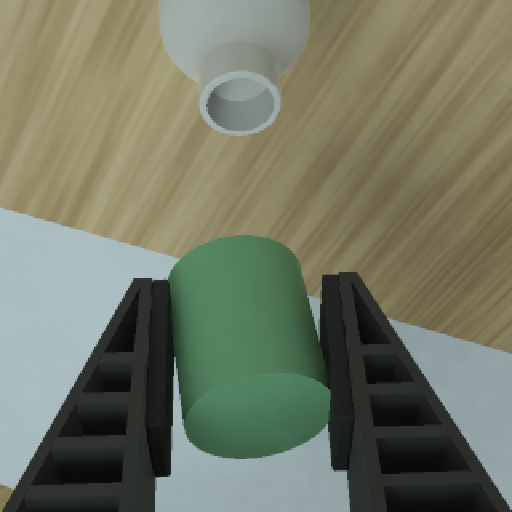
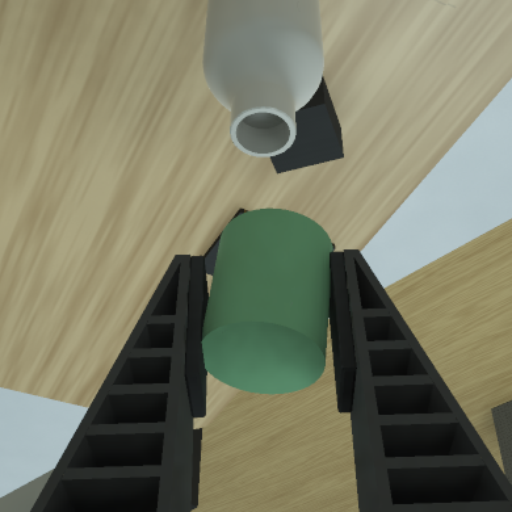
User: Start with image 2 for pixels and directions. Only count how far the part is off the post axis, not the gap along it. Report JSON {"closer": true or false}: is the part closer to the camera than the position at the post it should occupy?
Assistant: {"closer": true}

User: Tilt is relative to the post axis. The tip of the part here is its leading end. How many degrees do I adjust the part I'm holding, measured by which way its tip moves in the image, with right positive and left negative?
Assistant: -6°

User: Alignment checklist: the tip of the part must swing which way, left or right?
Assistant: left

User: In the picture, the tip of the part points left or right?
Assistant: right

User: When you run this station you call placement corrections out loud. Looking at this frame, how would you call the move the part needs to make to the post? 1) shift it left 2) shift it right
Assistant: 1

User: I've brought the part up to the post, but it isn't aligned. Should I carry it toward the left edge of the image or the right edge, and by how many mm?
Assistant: The left edge, 2.7 mm

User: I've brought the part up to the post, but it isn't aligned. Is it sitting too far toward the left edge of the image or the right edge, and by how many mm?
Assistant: The right edge, 2.7 mm
